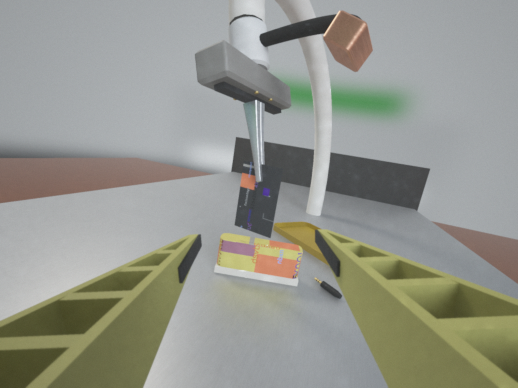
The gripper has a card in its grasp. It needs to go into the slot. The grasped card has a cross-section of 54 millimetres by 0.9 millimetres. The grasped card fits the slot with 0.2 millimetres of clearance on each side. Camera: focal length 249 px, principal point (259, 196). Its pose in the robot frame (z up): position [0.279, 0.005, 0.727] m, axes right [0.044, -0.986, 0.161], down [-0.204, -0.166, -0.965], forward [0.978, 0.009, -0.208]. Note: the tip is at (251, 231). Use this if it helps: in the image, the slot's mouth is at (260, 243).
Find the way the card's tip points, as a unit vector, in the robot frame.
[0.00, 0.00, -1.00]
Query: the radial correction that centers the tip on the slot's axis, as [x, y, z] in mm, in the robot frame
[3.6, -14.1, 0.0]
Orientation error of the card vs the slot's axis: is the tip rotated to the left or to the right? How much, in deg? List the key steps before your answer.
Tip at (251, 231)
50 mm back along its center line: (258, 193)
If it were straight, that would be at (258, 193)
The difference has a component of 0.0 px to the right
At about 0.82 px/mm, that's 0.0 / 0.82 = 0.0 mm
Its top leans asin(0.0 / 50) = 0° that way
So: 0 degrees
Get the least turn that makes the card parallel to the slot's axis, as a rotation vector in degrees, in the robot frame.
[0, 0, 0]
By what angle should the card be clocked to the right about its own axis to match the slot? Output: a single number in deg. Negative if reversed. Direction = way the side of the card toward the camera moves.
28
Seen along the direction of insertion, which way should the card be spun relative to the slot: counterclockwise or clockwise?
It should be spun counterclockwise.
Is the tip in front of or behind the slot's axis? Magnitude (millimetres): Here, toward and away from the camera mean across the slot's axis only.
Hard to tell from this view: probably between 9.0 mm in front and 5.0 mm behind. I'd look again from closer, or from another side.
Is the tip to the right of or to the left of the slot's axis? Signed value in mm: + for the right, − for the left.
-14.1
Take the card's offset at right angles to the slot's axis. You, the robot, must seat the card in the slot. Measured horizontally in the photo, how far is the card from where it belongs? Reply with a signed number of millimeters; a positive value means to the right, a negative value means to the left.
-14.1 mm
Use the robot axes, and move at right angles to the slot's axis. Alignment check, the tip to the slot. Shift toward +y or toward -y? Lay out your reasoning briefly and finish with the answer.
Move to the right ≈ 14.1 mm, along [-0.01, -1.00, 0.00]
Move away from the viewer ≈ 3.7 mm, along [1.00, -0.01, 0.00]
y: 14.1 × -1.0 + 3.7 × -0.01 = -14.1 mm
So: -y
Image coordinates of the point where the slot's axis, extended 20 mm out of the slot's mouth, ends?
(263, 229)
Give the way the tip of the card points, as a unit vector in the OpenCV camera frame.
[-0.16, 0.96, 0.21]
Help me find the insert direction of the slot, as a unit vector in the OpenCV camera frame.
[-0.16, 0.96, 0.21]
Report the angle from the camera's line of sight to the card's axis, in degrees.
70 degrees
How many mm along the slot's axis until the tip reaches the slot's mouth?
15.8 mm
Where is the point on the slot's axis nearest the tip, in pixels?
(262, 232)
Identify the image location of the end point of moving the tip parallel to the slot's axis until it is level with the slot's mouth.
(249, 243)
